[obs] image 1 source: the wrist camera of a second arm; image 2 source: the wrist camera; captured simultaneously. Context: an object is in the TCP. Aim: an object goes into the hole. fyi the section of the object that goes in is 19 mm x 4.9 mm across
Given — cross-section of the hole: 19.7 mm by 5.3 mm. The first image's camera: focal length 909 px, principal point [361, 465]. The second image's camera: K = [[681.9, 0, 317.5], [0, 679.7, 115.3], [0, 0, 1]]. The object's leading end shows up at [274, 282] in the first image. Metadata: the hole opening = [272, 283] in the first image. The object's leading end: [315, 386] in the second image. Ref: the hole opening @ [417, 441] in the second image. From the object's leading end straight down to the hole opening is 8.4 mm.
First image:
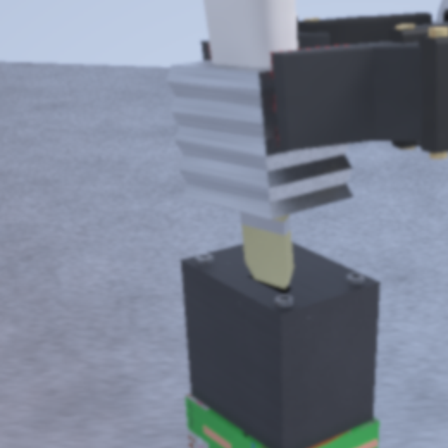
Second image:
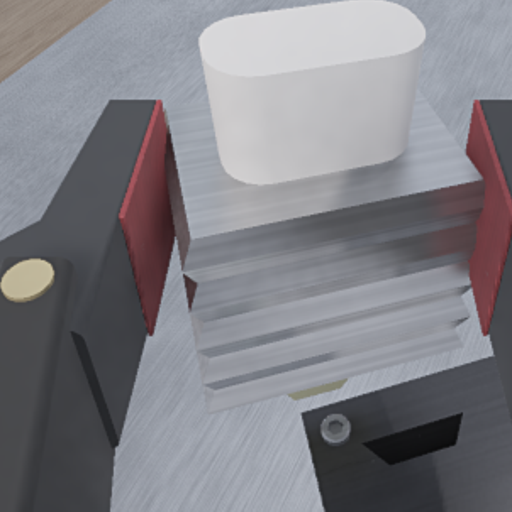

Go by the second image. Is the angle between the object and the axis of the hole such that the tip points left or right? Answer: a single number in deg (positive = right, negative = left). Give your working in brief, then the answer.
Tip at [315, 386]
50 mm back along its center line: [314, 182]
If it were straight, that would be at [276, 192]
The difference has a component of 37.9 px right
At about 7.28 px/mm, that's 37.9 / 7.28 = 5.2 mm
Its rear end leans asin(5.2 / 50) = 6° that way, so its tip points left
Answer: -6
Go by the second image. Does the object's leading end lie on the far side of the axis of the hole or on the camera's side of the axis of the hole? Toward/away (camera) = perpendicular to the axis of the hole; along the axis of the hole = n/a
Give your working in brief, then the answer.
The second image: tip at [315, 386], hole at [417, 441]
The first image: tip at [274, 282], hole at [272, 283]
Let g be the gap along the axis, d the offset away from the second image's camera, and s the offset to the right in the second image
s ≈ -17.3 mm
In the second image it looks 8.4 mm out along the axis: 0.43 g + 0.89 d + 0.13 s = 8.4
In the first image it looks 0.5 mm out along the axis: 0.92 g - 0.17 d + 0.34 s = 0.5
Solving: g = 8.4 mm, d = 7.9 mm
Answer: far side
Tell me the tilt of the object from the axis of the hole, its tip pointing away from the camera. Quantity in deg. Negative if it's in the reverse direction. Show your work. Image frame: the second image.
If it were straight, the object would be seen about 30° from end-on
It's seen about 32° from end-on
Its rear end leans 32 - 30 = 2° away from the camera, so its tip points towards the camera
Answer: -2
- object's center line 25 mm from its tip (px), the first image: [266, 192]
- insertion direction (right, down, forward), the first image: [-0.04, 0.83, 0.56]
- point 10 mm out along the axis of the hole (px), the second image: [417, 413]
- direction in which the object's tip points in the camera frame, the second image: [0.00, 0.80, 0.60]
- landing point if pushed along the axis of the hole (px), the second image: [319, 409]
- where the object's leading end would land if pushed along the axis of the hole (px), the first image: [274, 309]
